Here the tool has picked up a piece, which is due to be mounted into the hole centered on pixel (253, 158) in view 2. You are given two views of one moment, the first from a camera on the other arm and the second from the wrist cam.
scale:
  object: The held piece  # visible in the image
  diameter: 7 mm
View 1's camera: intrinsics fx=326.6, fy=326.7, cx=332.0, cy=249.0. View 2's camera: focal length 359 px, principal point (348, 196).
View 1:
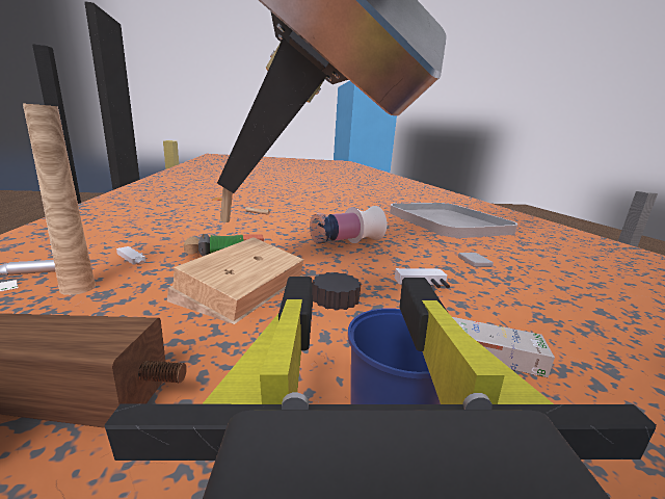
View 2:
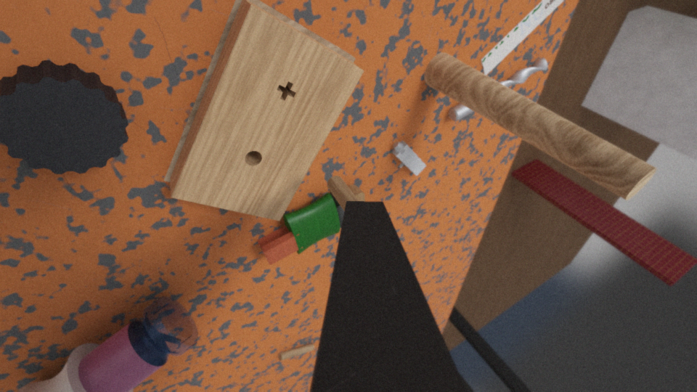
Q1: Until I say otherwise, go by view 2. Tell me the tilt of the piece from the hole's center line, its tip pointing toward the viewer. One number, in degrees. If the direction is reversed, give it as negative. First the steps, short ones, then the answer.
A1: Tip at (334, 182)
10 mm back along its center line: (344, 195)
If it were straight, that would be at (343, 196)
The difference has a component of 0.2 px toward the viewer
At about 1.86 px/mm, that's 0.2 / 1.86 = 0.1 mm
Its back end leans asin(0.1 / 10) = 1° that way, so its tip points away from the viewer
So: -1

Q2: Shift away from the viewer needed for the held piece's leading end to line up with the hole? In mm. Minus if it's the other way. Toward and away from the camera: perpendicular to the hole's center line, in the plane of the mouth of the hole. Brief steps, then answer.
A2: View 2: tip at (334, 182), hole at (253, 158)
View 1: tip at (224, 220), hole at (258, 258)
Let g be the gap along the axis, d the offset away from view 2's camera, and s the offset to the right in view 2
s ≈ 25.5 mm
In view 2 it looks 20.6 mm out along the axis: 0.51 g + 0.85 d - 0.13 s = 20.6
In view 1 it looks 23.4 mm out along the axis: 0.89 g + 0.43 d - 0.15 s = 23.4
Solving: g = 23.9 mm, d = 13.8 mm
So: -13.8

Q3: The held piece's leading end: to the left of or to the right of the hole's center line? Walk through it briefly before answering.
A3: Tip at (334, 182), hole at (253, 158)
Gap along the axis ≈ 23.7 mm
Pushed straight in, it lands at (316, 155)
Its miss has a component of 56.8 px to the right
Scale that way ≈ 2.23 px/mm
Offset = 56.8 / 2.23 = 25.5 mm
So: Right
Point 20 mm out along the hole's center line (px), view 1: (262, 234)
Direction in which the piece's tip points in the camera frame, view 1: [-0.22, 0.88, 0.41]
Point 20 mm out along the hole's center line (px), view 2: (263, 183)
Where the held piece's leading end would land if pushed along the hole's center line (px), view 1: (221, 249)

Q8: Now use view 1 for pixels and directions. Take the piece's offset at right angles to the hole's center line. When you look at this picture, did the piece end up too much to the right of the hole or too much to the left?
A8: left

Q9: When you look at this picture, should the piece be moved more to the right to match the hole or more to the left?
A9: right

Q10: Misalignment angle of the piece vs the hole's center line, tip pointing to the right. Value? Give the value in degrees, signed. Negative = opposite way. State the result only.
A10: 1
